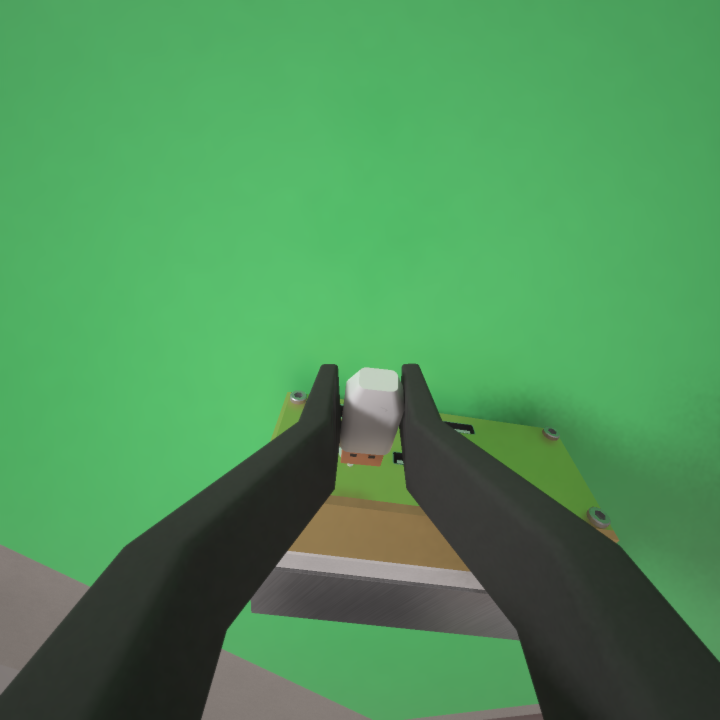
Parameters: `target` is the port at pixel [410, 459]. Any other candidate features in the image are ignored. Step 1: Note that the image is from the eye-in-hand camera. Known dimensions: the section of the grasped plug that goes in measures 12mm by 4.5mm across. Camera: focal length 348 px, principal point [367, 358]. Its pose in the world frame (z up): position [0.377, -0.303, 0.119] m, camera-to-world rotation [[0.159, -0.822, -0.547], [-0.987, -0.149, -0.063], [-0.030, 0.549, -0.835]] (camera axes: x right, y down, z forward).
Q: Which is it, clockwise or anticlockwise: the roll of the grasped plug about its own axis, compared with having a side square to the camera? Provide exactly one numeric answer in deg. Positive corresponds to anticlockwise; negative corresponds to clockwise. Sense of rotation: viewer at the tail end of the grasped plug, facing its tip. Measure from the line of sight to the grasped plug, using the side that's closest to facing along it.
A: 9
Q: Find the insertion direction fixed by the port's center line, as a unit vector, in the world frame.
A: [-1.00, 0.00, 0.00]
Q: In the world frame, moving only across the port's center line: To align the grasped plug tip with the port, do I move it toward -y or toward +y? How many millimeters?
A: 19.0 mm -y
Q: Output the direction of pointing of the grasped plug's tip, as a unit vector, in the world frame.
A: [-0.97, -0.03, -0.23]
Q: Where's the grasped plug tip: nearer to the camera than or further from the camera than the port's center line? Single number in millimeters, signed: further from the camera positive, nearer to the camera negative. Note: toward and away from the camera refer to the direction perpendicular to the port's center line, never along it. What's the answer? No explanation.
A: -15.9
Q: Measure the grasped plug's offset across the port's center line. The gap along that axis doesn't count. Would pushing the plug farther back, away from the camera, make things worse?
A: No
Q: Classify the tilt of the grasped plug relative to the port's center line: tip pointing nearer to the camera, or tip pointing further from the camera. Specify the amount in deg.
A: 13 degrees further
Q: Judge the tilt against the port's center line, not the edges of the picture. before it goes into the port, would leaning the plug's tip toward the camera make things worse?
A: no
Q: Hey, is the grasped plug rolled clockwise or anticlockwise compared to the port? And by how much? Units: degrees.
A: 1 degree anticlockwise
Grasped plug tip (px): [360, 458]
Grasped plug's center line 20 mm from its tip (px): [368, 422]
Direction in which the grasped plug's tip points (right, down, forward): [-0.12, 0.68, 0.73]
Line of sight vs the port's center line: 43 degrees
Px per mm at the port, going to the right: 2.9
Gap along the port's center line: 11.1 mm
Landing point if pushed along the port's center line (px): [355, 481]
